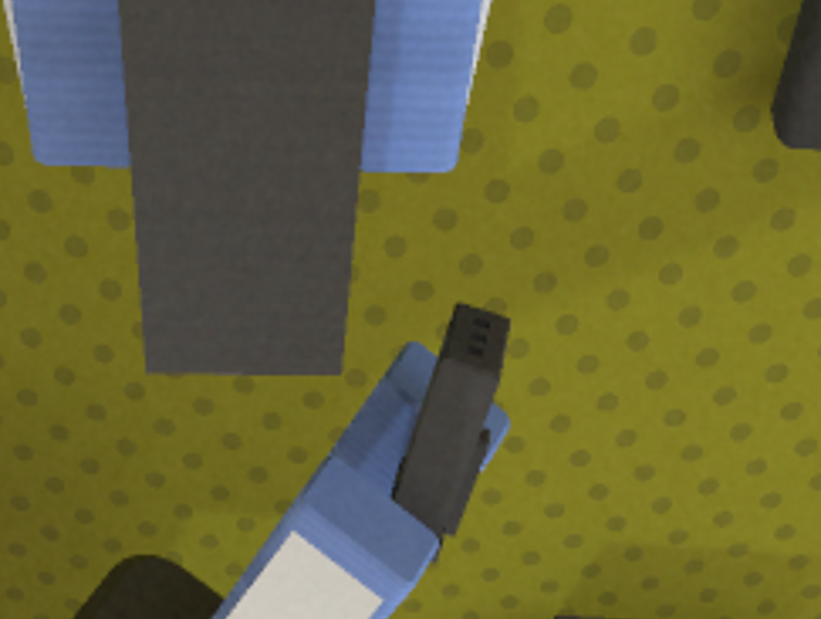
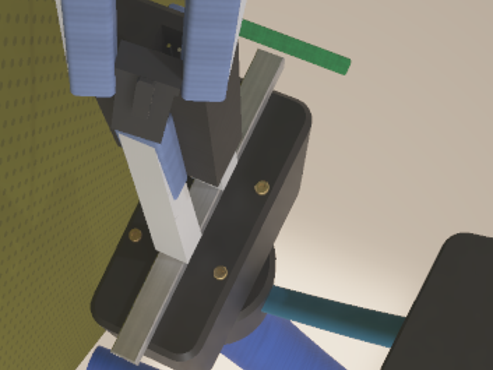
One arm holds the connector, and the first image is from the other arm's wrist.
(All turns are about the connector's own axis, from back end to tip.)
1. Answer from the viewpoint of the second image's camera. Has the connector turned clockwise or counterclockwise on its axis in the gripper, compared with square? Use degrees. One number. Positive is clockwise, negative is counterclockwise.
12
